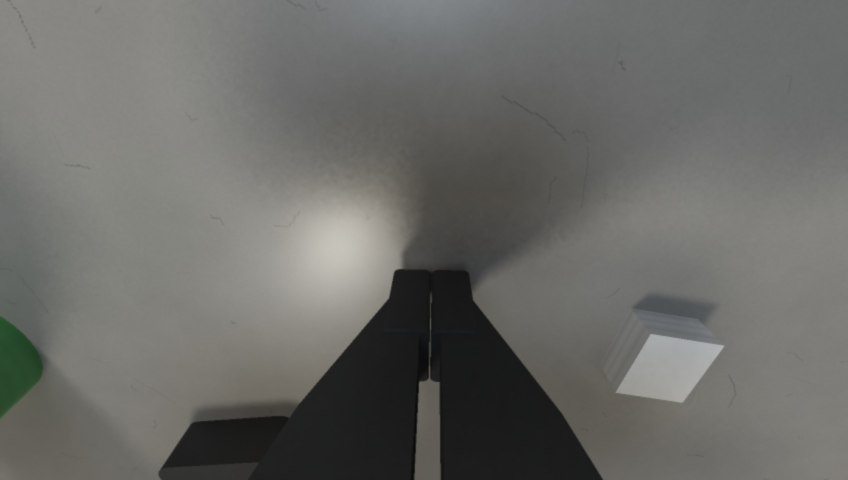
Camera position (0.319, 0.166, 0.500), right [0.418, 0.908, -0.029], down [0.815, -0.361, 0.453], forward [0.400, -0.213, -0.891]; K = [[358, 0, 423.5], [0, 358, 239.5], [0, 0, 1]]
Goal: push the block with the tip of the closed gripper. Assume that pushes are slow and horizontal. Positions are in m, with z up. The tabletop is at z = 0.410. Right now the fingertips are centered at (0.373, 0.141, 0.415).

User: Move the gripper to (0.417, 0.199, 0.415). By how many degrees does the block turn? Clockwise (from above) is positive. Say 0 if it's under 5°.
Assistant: 38

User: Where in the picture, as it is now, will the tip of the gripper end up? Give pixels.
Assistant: (666, 339)

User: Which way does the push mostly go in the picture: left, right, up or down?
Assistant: right

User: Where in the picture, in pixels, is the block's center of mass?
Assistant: (656, 355)

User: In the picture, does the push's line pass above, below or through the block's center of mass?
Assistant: Above it

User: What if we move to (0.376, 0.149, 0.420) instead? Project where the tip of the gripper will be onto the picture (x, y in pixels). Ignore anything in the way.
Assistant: (461, 300)
